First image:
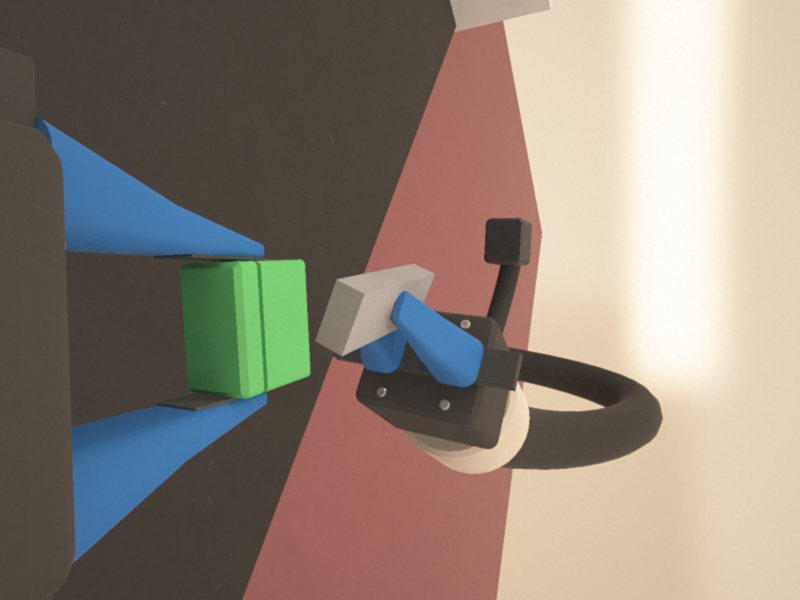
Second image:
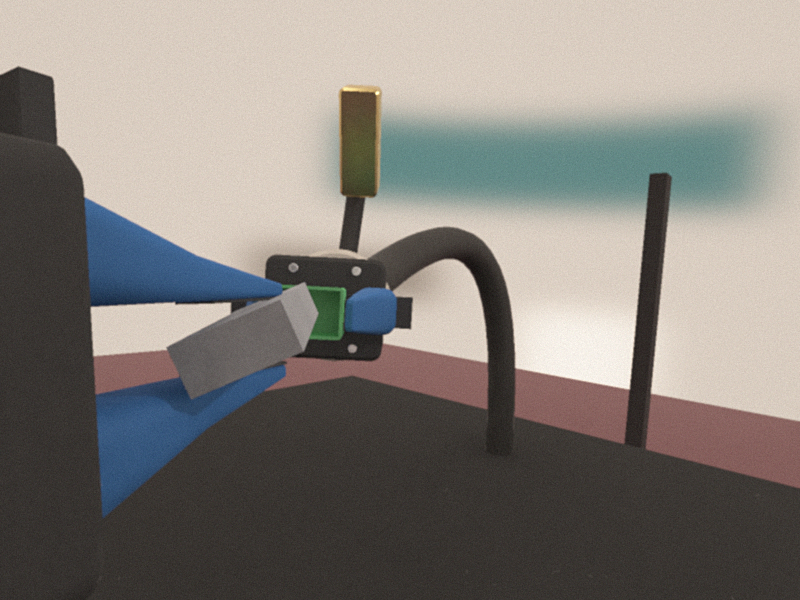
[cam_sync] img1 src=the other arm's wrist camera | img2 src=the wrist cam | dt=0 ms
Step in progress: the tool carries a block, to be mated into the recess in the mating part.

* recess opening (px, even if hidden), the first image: [278, 318]
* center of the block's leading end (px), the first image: [339, 318]
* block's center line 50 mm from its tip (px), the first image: [397, 298]
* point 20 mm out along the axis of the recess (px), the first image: [319, 310]
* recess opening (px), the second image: [300, 312]
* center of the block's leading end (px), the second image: [278, 311]
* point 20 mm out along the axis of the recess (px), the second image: [293, 314]
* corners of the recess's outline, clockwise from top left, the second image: [261, 286], [340, 290], [338, 337], [259, 333]
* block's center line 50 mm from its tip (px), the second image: [253, 333]
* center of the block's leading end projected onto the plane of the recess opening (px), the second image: [291, 308]
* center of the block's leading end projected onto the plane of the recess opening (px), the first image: [282, 330]

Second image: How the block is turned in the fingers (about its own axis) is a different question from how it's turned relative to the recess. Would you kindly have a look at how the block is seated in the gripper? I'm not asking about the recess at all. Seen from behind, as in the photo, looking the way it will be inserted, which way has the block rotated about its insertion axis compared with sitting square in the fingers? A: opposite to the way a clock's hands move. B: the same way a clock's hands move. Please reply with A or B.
A

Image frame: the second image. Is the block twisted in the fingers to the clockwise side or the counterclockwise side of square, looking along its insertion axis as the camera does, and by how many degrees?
the counterclockwise side, 21 degrees

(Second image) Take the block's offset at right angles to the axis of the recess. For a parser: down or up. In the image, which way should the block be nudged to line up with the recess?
down

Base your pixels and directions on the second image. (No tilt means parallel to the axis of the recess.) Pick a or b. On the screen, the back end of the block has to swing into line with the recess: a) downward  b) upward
b

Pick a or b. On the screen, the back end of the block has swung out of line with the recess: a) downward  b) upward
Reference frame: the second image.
a

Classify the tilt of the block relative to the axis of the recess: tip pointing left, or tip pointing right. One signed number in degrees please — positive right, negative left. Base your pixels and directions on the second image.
-3

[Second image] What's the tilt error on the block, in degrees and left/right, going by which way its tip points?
3° left

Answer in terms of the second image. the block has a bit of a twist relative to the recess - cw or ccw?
ccw

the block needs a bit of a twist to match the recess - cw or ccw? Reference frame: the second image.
cw

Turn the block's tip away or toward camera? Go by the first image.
away

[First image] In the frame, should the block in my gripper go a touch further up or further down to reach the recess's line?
up
